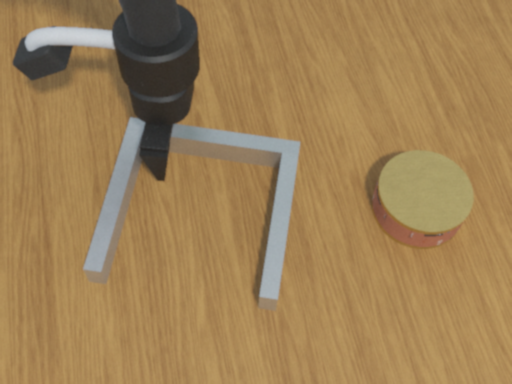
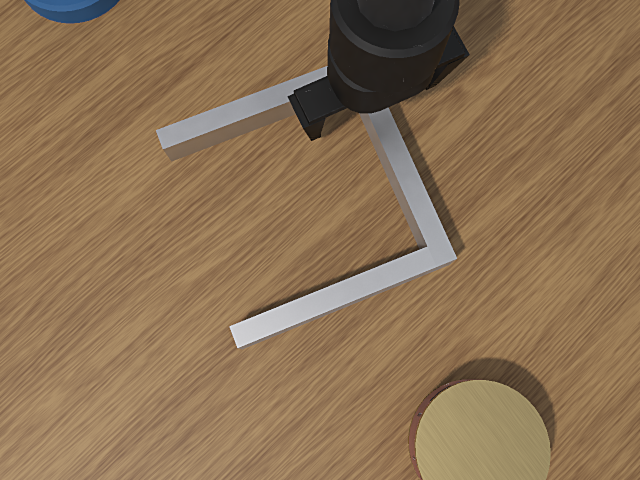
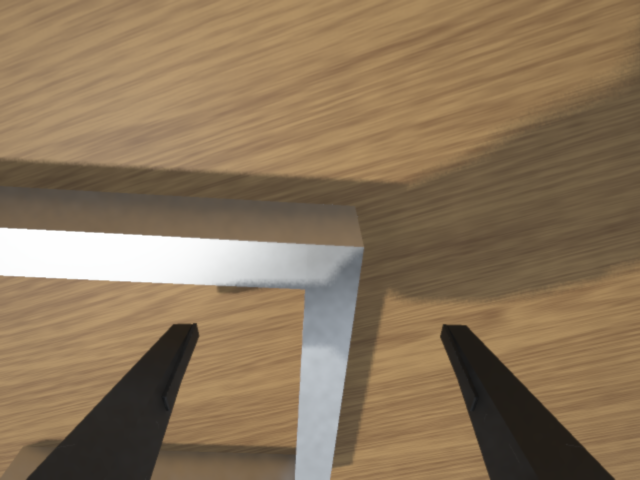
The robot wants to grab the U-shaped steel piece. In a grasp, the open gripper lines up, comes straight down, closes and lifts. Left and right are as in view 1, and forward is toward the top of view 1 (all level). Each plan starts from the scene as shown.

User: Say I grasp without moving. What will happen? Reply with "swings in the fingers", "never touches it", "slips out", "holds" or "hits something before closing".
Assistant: swings in the fingers

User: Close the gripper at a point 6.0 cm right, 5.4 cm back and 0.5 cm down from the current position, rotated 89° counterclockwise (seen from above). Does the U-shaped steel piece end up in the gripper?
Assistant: No.

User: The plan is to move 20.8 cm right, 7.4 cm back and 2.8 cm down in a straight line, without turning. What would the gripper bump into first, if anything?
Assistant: The U-shaped steel piece
